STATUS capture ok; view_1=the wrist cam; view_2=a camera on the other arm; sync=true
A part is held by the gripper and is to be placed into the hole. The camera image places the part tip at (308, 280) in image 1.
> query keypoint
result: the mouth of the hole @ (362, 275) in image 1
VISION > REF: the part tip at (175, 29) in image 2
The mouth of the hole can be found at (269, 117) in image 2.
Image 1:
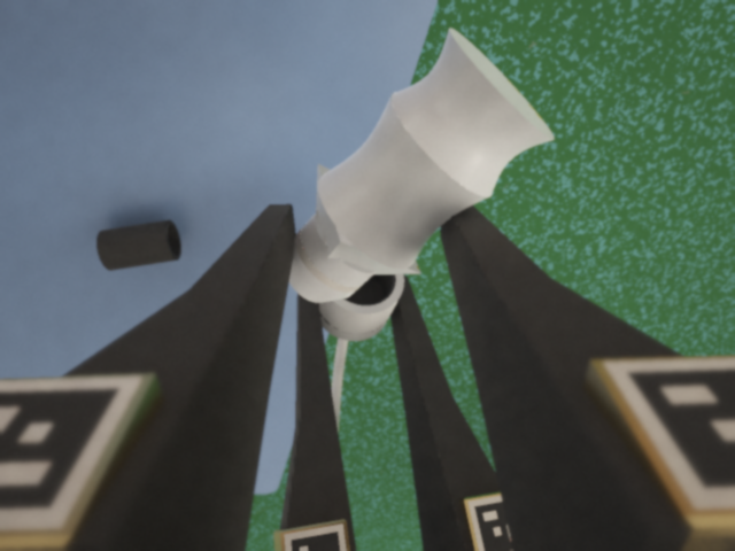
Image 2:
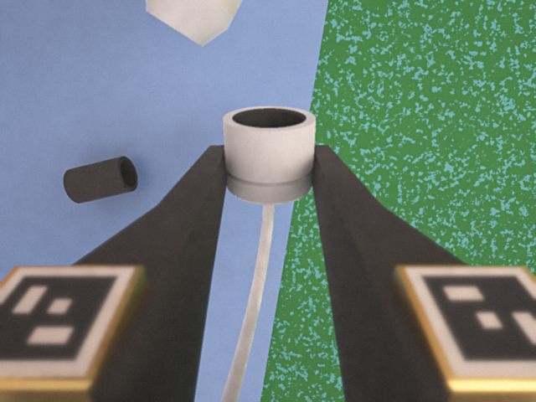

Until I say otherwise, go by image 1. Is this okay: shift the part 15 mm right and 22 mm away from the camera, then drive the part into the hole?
Not yet. Tilt the part's rear end 25° left and 22° toward the camera, pivoting on its tip. Then make that move, and slide it straight in.
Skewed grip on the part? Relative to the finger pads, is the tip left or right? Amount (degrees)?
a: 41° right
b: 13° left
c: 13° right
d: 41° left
d
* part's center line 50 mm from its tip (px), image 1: (440, 146)
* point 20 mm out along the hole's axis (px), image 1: (375, 242)
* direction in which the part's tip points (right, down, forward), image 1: [-0.64, 0.59, 0.50]
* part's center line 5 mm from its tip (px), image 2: (184, 9)
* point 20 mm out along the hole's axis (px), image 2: (269, 47)
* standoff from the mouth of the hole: 25 mm
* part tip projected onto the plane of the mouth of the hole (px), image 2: (186, 132)
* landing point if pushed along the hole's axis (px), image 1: (300, 320)
